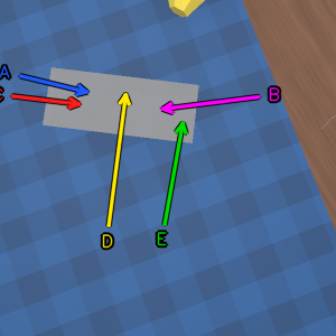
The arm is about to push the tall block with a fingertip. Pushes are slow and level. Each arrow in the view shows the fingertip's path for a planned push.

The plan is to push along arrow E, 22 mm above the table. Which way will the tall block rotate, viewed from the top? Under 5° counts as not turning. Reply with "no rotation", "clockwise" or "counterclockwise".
counterclockwise
